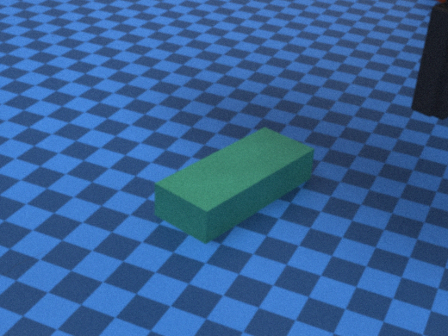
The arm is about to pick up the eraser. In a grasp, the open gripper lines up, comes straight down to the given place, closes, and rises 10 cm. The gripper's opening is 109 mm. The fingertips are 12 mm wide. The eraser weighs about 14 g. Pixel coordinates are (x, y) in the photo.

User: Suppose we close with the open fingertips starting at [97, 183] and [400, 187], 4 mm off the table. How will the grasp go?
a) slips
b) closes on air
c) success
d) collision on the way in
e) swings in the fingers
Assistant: c
